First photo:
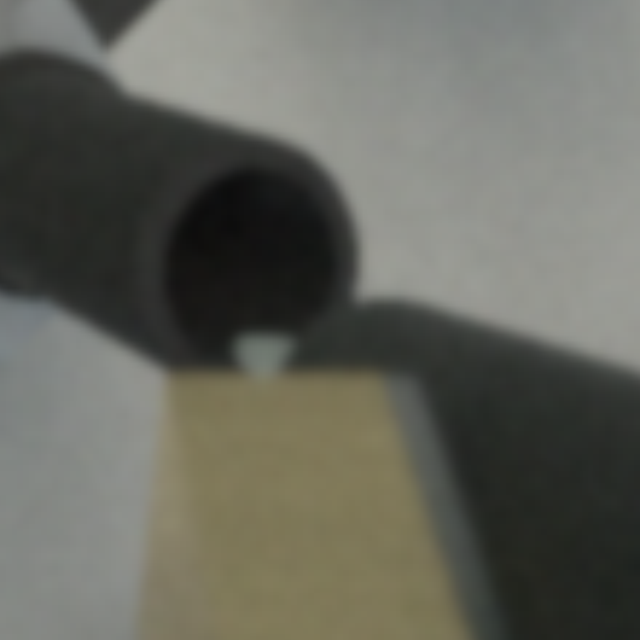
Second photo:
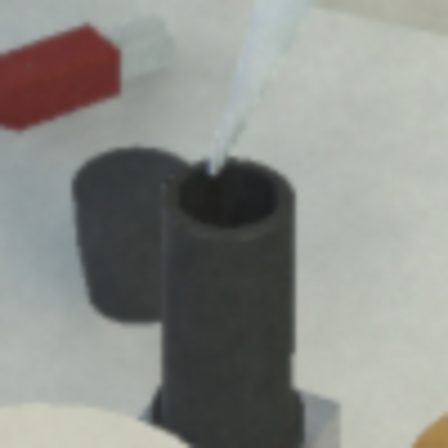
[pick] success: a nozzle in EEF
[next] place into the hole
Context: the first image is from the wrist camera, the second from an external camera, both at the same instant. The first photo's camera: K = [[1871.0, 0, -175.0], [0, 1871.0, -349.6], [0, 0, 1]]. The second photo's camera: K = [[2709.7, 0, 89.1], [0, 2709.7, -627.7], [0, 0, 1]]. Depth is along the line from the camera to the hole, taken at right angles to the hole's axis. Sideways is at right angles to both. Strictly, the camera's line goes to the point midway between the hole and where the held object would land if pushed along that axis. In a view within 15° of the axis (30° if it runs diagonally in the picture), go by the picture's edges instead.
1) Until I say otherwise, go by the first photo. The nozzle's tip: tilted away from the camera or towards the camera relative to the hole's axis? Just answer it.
away
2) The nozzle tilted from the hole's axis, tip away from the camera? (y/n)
yes
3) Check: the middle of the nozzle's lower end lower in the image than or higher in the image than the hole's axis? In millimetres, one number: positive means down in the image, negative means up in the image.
6.4
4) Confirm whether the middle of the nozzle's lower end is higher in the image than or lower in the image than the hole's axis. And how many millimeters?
lower, 6.4 mm
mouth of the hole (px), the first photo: (251, 268)
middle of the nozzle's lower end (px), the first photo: (247, 349)
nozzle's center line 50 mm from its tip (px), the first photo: (428, 450)
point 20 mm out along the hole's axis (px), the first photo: (388, 328)
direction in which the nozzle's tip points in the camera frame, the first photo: [0.00, 0.24, 0.97]
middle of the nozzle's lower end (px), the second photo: (212, 171)
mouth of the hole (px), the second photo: (228, 195)
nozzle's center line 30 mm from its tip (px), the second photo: (275, 25)
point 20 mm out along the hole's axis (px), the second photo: (228, 92)
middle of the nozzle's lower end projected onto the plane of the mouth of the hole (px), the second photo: (212, 173)
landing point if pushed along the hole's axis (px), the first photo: (244, 347)
